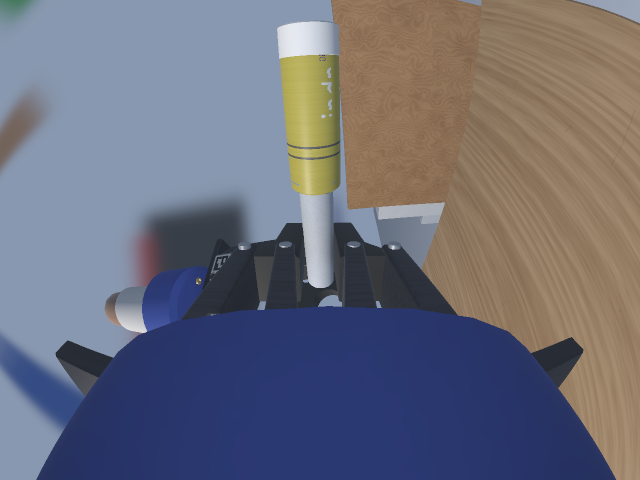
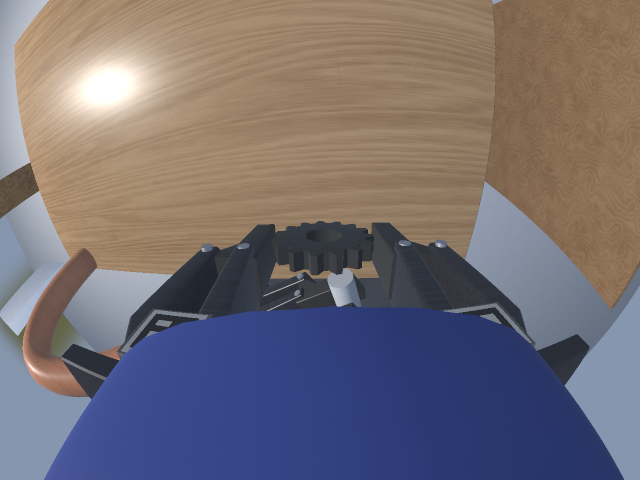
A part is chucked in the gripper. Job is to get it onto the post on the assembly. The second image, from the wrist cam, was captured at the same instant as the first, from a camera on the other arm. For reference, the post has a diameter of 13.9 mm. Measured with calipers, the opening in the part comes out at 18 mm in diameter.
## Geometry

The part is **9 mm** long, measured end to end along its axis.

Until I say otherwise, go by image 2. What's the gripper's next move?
Tilt the part's tail end 17° left and 14° closer to the camera, pivoting on its leading end. Shift the part 3.9 mm right and 4.1 mm closer to the camera. Then guide it straight on.
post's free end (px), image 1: (320, 278)
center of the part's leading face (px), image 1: (327, 303)
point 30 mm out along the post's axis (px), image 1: (322, 309)
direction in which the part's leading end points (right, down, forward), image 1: [-0.32, -0.57, -0.76]
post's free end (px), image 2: (340, 277)
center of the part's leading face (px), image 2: (323, 251)
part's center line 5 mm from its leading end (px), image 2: (323, 242)
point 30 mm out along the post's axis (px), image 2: (325, 232)
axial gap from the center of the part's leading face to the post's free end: 16.7 mm
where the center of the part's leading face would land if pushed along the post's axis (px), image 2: (331, 274)
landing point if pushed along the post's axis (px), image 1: (326, 284)
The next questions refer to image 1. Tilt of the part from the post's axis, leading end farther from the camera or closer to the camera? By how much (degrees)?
13° closer
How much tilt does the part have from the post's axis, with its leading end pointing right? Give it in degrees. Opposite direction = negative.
-17
